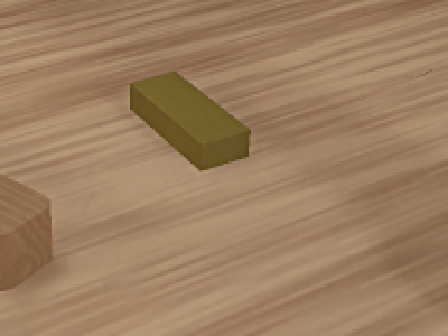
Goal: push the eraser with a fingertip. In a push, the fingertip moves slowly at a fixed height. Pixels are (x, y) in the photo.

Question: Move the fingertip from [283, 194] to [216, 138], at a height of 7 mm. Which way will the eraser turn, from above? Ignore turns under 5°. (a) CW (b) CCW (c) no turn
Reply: c
